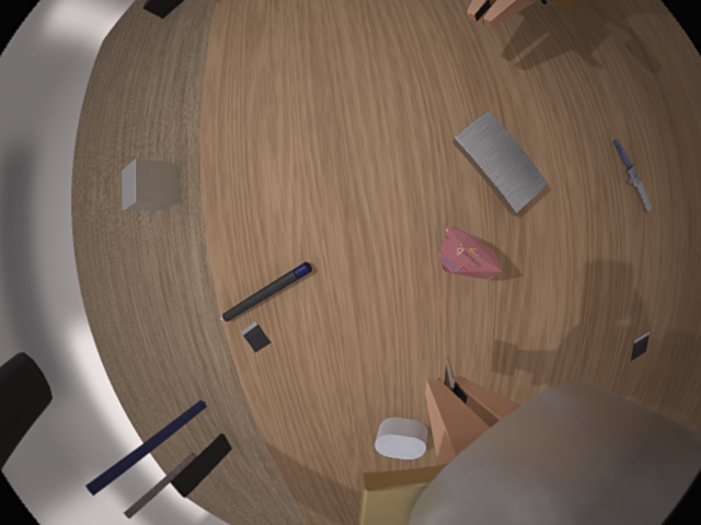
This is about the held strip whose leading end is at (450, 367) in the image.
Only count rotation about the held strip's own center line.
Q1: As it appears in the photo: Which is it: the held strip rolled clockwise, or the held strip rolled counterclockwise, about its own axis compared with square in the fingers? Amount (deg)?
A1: clockwise, 17 degrees
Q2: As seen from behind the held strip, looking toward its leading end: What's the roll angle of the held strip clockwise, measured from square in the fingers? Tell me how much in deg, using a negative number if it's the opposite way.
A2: -17
